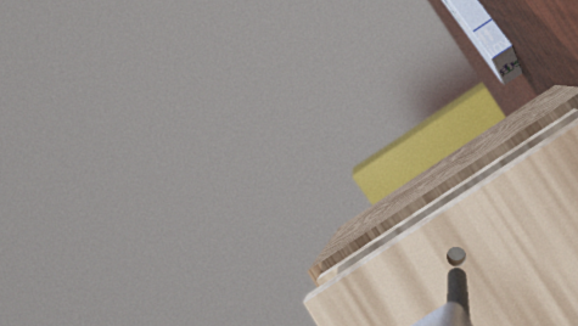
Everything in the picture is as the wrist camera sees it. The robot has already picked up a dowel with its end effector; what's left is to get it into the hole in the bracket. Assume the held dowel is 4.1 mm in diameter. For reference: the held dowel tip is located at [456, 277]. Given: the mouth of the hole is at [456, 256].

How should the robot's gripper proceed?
It's lined up and straight, so slide it straight in.
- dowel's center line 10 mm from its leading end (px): [457, 294]
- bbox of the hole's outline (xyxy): [446, 246, 466, 266]
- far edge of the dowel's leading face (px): [457, 287]
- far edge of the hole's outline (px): [456, 266]
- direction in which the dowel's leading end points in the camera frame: [0.10, 0.06, 0.99]
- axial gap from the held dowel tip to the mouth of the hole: 15.0 mm
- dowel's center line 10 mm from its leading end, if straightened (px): [457, 294]
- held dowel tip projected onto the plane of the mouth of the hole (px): [456, 256]
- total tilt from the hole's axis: 0°
